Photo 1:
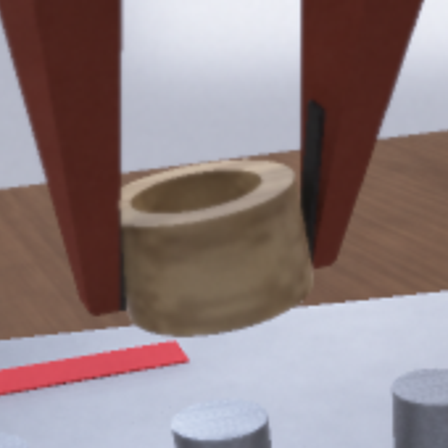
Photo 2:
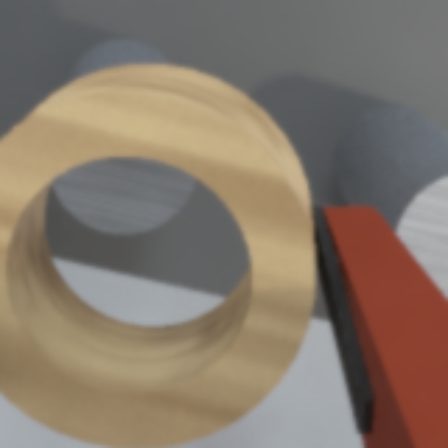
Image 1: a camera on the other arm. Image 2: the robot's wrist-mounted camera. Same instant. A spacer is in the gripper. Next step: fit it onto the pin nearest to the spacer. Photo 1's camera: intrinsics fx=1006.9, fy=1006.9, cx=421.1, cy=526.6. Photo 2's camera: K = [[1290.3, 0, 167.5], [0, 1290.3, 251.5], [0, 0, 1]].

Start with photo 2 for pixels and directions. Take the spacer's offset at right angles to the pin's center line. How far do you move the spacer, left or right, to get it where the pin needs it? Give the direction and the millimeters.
3 mm left
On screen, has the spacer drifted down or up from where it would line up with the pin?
Down
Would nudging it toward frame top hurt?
No
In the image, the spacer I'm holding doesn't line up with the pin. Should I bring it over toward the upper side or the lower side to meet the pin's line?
upper
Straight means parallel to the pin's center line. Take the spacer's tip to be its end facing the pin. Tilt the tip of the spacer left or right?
Left
